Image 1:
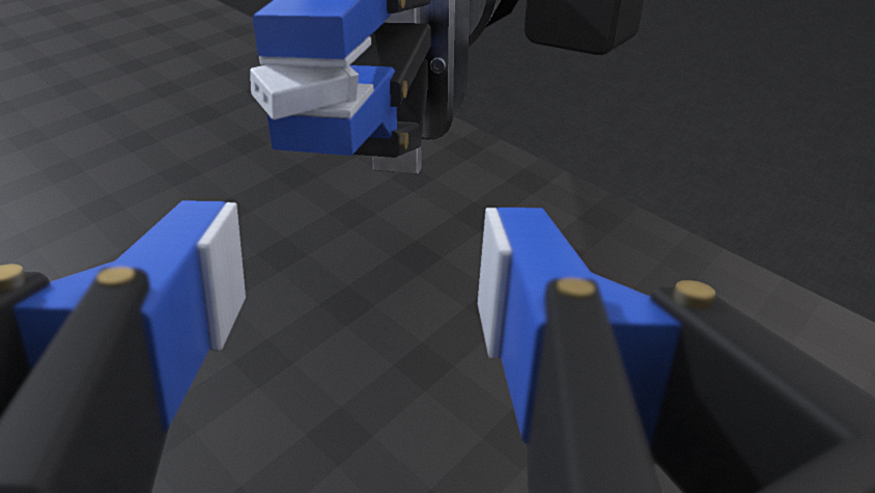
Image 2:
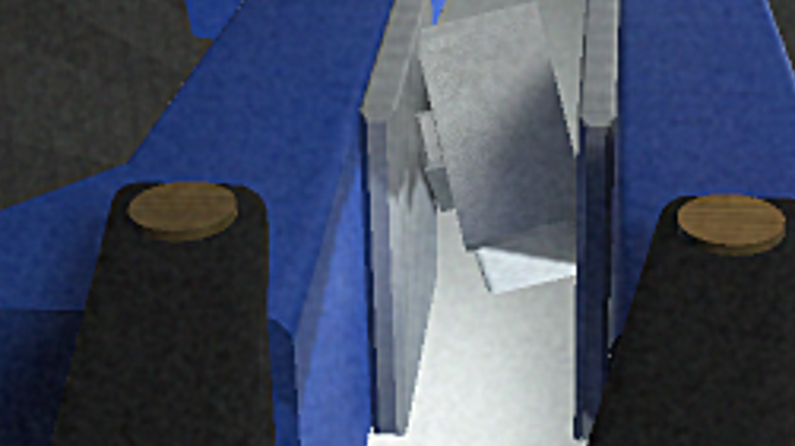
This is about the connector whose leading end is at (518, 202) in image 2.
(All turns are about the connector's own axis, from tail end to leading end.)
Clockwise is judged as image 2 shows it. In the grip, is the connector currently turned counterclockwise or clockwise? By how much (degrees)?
counterclockwise, 15.5°
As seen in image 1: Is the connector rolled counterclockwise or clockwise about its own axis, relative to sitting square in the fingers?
clockwise
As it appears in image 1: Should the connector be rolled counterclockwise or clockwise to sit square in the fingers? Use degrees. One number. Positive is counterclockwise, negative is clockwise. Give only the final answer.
15.5
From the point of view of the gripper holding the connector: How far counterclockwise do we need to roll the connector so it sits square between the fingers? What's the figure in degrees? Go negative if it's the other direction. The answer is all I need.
-15.5
